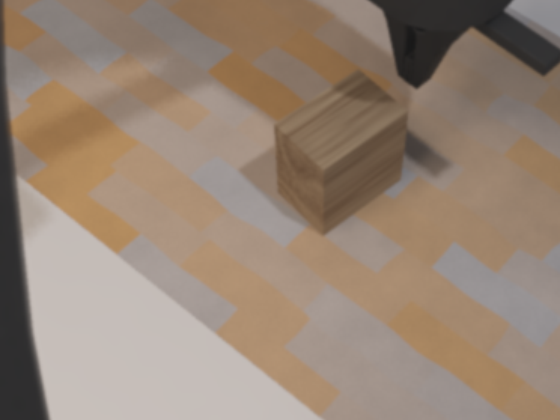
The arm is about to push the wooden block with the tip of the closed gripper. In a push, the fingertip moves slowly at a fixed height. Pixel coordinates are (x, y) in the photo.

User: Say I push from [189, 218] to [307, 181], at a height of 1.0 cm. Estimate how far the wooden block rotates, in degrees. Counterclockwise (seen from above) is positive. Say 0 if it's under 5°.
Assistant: 0
